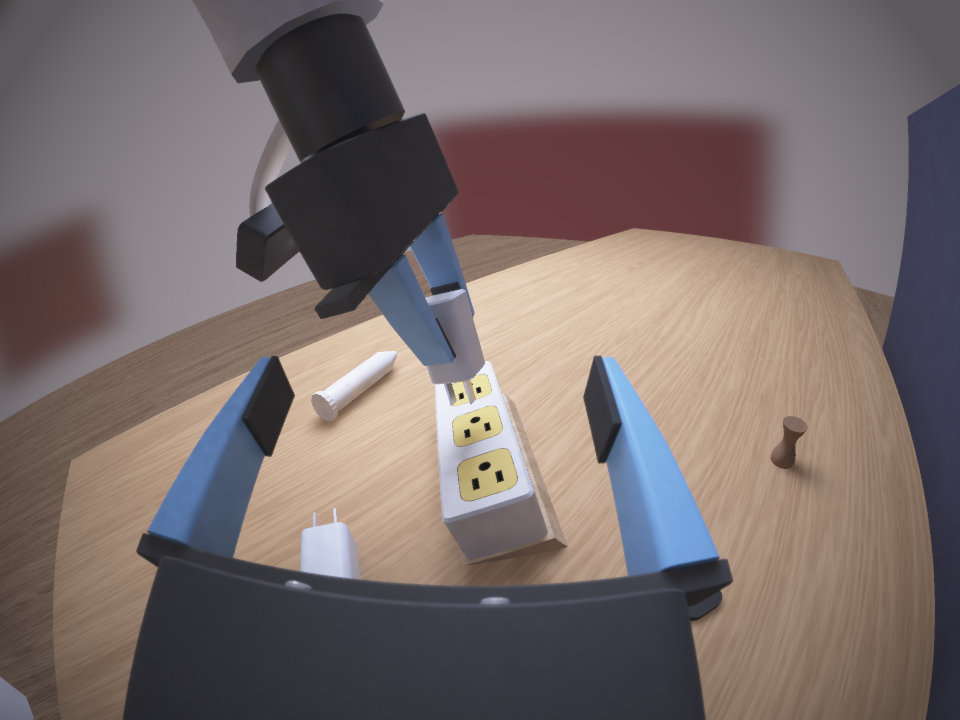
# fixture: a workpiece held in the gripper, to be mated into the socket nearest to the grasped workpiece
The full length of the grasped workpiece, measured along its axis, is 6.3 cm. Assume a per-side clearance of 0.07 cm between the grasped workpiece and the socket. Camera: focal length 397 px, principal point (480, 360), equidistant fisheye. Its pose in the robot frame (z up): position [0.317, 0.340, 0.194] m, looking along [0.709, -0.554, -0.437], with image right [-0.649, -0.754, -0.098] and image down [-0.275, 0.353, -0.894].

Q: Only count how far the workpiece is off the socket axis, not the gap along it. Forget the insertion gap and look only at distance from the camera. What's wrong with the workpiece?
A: Too far from the camera.
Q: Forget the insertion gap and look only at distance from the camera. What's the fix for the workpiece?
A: Move it toward the camera.
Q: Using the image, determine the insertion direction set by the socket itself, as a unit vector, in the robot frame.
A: [-0.12, -0.18, -0.98]
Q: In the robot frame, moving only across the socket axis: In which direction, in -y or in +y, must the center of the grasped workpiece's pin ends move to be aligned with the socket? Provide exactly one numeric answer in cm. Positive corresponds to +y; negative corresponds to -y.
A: 0.3
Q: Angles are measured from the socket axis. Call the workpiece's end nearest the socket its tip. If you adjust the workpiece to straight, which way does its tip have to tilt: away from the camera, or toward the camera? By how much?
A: Away from the camera, 8 degrees
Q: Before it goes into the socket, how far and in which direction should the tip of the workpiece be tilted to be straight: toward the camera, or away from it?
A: 8° away from the camera
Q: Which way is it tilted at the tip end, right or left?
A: left
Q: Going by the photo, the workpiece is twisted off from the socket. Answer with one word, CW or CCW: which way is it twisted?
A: CW
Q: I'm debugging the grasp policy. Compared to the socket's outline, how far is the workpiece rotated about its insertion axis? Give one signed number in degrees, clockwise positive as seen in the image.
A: 25°
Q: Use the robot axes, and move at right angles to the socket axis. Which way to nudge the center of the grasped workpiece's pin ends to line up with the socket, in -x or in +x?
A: -x
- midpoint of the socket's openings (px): (476, 425)
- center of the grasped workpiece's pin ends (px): (466, 399)
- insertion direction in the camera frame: [0.31, 0.84, 0.44]
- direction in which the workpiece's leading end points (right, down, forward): [0.25, 0.92, 0.30]
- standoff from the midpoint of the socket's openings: 1.7 cm
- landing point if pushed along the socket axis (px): (475, 421)
